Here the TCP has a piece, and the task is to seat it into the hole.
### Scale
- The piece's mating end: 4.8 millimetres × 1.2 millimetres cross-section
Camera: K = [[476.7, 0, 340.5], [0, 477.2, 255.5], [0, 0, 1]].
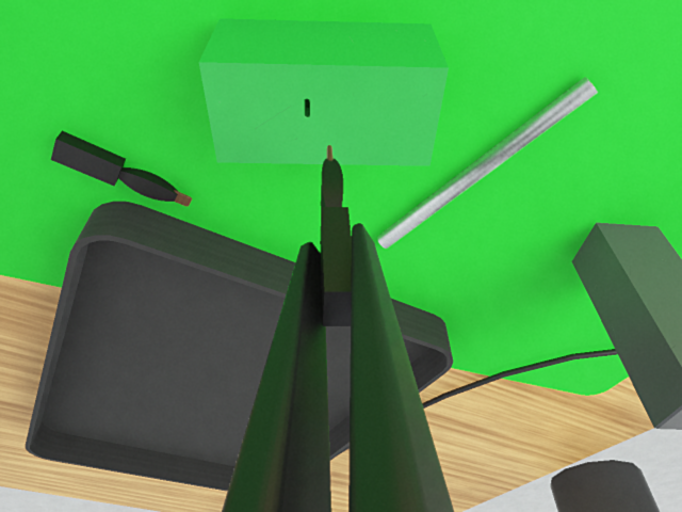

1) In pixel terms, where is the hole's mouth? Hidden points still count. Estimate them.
[307, 108]

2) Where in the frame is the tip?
[329, 152]

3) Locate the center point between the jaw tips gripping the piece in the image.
[337, 241]

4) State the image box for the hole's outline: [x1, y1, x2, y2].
[304, 99, 310, 117]

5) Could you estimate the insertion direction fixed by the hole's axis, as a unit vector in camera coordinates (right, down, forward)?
[-0.01, -0.71, 0.71]

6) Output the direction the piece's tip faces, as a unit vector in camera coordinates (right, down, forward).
[-0.05, -0.72, 0.69]

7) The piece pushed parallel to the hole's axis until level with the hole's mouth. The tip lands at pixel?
[329, 116]

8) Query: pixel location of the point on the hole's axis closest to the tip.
[304, 143]

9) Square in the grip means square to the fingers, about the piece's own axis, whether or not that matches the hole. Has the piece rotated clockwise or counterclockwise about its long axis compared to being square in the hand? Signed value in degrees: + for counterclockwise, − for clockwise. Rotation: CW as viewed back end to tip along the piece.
-29.7

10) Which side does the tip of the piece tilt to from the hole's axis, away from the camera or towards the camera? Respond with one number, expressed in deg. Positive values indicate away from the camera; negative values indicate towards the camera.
-1.1

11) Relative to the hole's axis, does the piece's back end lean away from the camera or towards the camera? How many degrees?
1.1 degrees away

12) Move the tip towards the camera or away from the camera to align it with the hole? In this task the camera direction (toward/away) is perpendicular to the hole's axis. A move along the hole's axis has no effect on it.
towards

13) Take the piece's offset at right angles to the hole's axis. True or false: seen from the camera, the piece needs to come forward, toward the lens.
True

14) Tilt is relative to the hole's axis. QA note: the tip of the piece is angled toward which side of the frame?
Left

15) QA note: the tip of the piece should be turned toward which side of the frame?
Right

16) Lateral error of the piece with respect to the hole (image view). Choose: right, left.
Right

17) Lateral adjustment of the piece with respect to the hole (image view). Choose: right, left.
Left

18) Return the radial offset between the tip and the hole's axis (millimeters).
5.9
